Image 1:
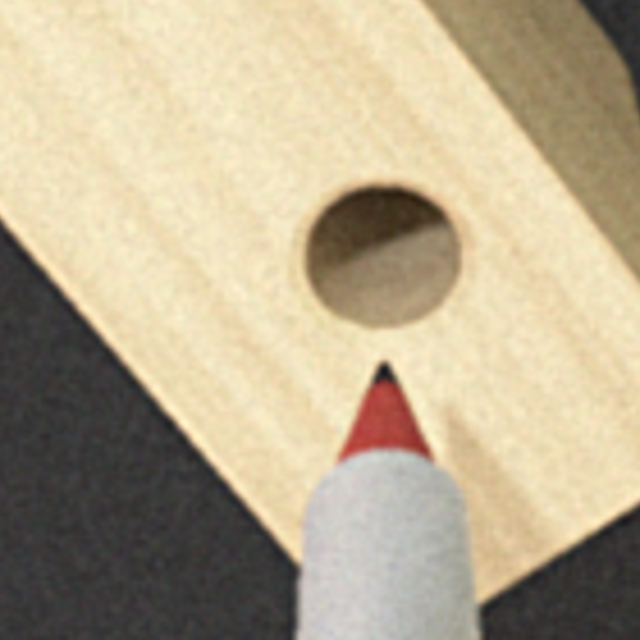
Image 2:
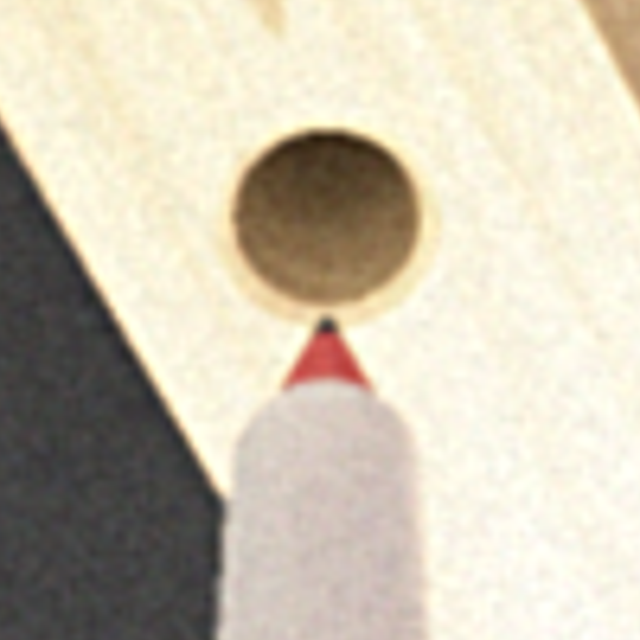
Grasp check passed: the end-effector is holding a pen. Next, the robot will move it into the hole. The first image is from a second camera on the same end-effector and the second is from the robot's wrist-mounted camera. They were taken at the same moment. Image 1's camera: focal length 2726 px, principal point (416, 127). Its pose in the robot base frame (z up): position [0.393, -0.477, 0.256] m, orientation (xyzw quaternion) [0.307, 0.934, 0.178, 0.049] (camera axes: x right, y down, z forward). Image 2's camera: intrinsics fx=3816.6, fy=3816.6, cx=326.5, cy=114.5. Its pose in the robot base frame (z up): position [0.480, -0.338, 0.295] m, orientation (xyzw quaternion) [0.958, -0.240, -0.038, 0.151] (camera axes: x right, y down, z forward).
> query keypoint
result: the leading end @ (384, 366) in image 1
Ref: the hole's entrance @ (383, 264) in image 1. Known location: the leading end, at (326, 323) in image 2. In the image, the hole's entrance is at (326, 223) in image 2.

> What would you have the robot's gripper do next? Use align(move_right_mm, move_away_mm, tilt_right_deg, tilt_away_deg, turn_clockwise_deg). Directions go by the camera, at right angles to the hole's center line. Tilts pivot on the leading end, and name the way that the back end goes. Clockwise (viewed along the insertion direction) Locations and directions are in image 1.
align(0.0, 0.0, 0, 0, 0)
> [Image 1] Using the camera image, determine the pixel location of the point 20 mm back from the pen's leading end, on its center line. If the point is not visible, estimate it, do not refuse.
(386, 509)
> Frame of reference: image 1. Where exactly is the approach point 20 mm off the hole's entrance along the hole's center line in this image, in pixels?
(384, 383)
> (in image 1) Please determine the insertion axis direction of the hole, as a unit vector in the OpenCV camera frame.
[-0.02, -0.36, 0.93]
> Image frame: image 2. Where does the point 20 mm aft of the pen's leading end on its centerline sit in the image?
(326, 457)
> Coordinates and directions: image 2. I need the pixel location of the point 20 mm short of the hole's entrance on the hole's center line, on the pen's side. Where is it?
(326, 339)
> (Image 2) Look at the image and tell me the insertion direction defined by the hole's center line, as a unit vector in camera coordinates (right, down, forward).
[0.00, -0.31, 0.95]
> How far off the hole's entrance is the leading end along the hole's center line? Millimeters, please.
17.4 mm
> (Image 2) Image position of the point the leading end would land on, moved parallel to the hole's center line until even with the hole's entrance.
(326, 223)
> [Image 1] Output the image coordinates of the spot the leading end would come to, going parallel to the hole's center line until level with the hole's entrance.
(383, 264)
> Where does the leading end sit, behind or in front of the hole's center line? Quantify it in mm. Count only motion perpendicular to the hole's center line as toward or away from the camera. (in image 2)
0.0 mm
